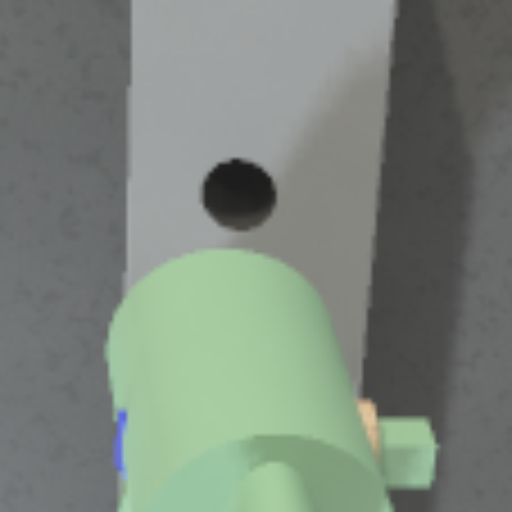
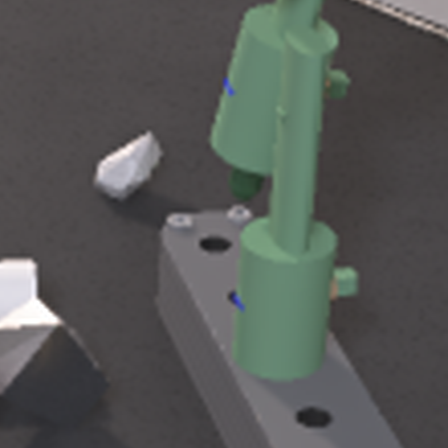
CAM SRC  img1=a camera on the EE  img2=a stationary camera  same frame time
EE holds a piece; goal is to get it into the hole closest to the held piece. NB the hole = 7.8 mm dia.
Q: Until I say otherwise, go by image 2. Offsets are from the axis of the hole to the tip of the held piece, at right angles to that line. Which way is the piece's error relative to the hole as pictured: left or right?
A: Left

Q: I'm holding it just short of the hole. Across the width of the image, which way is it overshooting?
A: To the left.

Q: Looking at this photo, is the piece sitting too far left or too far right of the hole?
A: It's sitting too far left.

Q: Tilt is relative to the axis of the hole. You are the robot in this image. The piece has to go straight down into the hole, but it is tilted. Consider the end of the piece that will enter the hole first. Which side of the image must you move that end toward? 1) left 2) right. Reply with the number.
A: 2

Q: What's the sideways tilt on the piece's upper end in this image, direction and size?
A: Right, 11°

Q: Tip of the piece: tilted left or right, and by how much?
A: Left by 11°

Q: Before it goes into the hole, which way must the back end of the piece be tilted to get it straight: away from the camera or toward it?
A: The back end must be tilted 4° away from the camera.

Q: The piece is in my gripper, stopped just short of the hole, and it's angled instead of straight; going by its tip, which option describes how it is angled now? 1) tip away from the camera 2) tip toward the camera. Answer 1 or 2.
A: 1

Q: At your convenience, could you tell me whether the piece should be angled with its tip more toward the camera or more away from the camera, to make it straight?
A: Toward
